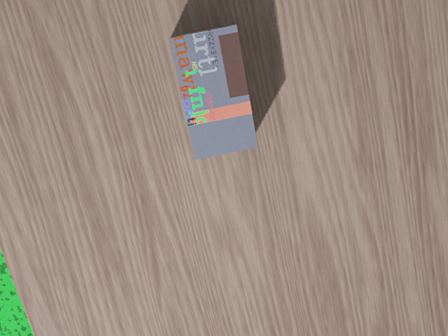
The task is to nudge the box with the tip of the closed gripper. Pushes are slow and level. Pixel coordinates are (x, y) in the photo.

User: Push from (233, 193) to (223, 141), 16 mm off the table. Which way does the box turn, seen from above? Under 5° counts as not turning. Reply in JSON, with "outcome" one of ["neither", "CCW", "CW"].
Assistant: {"outcome": "neither"}
